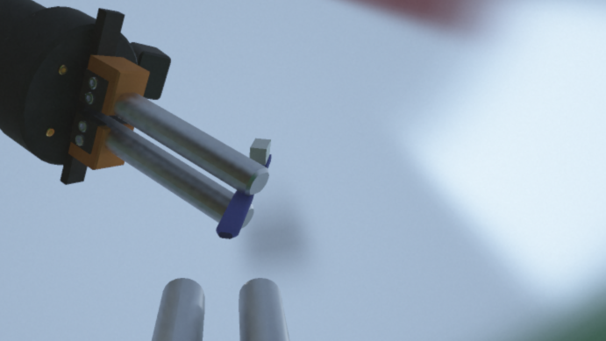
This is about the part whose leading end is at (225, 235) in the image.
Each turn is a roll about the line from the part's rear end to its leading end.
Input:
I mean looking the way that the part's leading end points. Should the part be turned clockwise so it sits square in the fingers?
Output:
no
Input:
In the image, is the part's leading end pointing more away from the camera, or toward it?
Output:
toward
